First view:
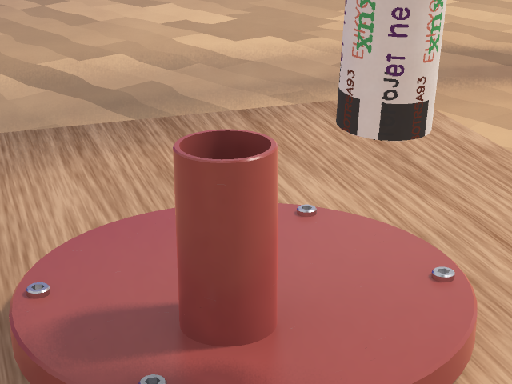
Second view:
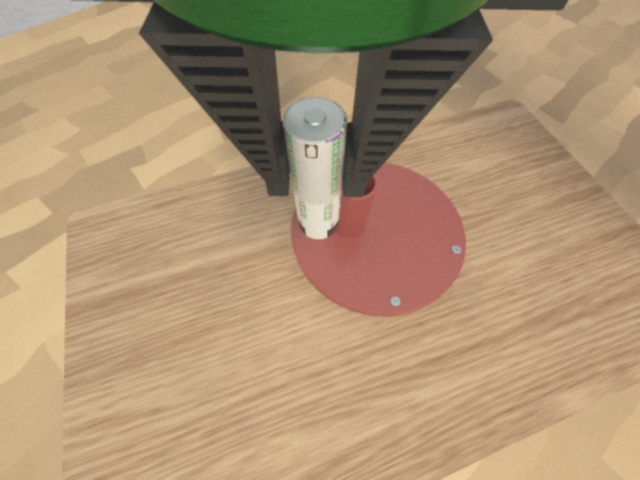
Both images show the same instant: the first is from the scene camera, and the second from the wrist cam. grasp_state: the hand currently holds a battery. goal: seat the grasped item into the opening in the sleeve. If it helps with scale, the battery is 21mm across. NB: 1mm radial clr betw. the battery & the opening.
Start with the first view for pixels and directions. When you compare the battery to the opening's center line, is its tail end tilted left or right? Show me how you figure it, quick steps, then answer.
Lower end at [383, 126]
20 mm back along its center line: [392, 37]
If it were straight, that would be at [387, 36]
The difference has a component of 4.7 px right
At about 4.71 px/mm, that's 4.7 / 4.71 = 1.0 mm
Its tail end leans asin(1.0 / 20) = 3° that way, so its lower end points left
Answer: Right

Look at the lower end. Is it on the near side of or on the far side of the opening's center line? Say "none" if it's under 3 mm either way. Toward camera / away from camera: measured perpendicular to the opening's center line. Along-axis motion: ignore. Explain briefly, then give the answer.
The first view: lower end at [383, 126], opening at [225, 144]
The second view: lower end at [318, 221], opening at [356, 181]
Let g be the gap along the axis, d the offset away from the first view's camera, and s the offset to the right in the first view
s ≈ 36.9 mm
In the first view it looks 3.4 mm out along the axis: 0.95 g + 0.31 d - 0.02 s = 3.4
In the second view it looks -15.9 mm across the axis (right is positive): 0.98 d + 0.19 s = -15.9
Solving: g = 12.0 mm, d = -23.4 mm
Answer: Near side

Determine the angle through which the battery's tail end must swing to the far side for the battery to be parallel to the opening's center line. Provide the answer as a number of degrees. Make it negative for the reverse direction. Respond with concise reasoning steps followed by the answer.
If it were straight, the battery would be seen about 73° from end-on
It's seen about 72° from end-on
Its tail end leans 73 - 72 = 1° to the near side, so its lower end points to the far side
Answer: 1

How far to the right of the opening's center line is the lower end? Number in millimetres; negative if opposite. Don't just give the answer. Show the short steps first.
Lower end at [383, 126], opening at [225, 144]
Gap along the axis ≈ 12.2 mm
Pushed straight in, it lands at [381, 177]
Its miss has a component of 155.9 px right
Scale that way ≈ 4.22 px/mm
Offset = 155.9 / 4.22 = 36.9 mm
Answer: 36.9
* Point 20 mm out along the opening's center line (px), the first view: [223, 65]
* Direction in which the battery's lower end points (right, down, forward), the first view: [-0.04, 0.92, 0.39]
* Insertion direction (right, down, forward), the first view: [0.01, 0.93, 0.36]
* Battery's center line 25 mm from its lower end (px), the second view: [317, 195]
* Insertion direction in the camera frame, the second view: [-0.02, 0.47, 0.88]
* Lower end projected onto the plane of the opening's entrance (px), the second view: [318, 232]

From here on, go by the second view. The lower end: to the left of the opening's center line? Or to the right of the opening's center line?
Left

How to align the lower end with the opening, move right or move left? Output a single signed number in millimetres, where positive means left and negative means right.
-18.9
